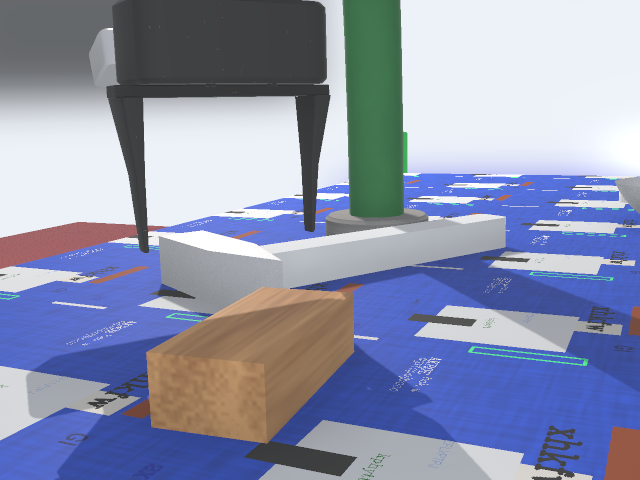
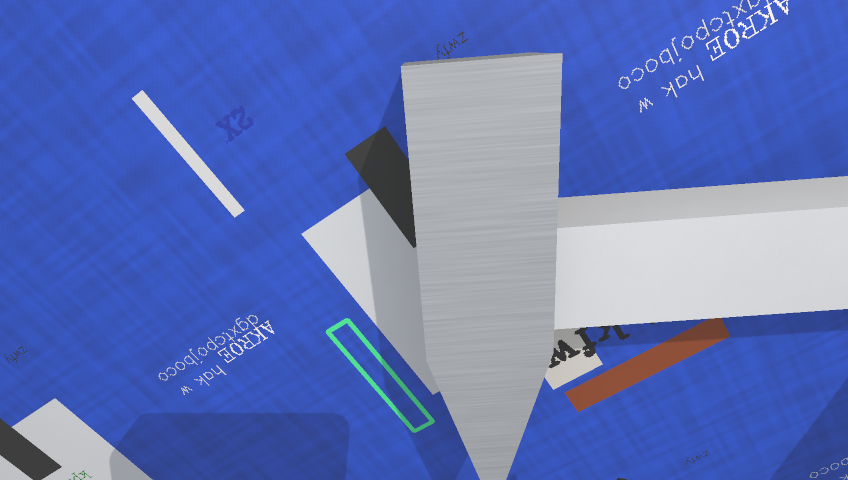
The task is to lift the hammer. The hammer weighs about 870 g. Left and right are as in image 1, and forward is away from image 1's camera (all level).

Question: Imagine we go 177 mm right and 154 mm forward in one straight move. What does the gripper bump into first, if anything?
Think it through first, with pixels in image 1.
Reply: Path of the gripper's tip: [232, 240] to [493, 199]
Height above the table: 42 mm to 42 mm
Nothing is in the way.
Answer: Nothing
